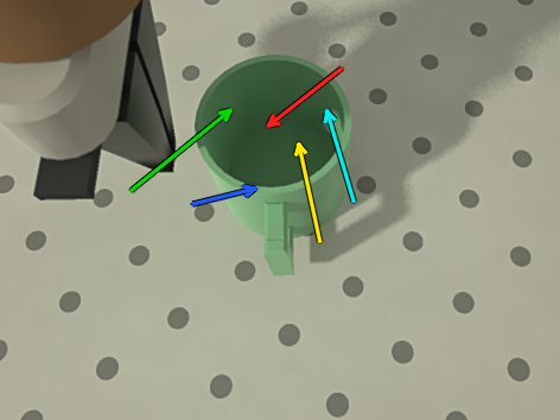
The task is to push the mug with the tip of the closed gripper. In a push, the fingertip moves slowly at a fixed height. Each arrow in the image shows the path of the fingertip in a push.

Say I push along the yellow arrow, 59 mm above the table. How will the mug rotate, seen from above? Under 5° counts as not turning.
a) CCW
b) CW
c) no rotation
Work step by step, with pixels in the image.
The push goes from (319, 241) to (298, 144).
In the image, it goes mostly up.
The center of mass is at (281, 166). Projected to the push's height, it's at (277, 149).
The push's line passes right of the center of mass.
Pushing up, right of the center of mass, turns it counterclockwise.
Answer: a
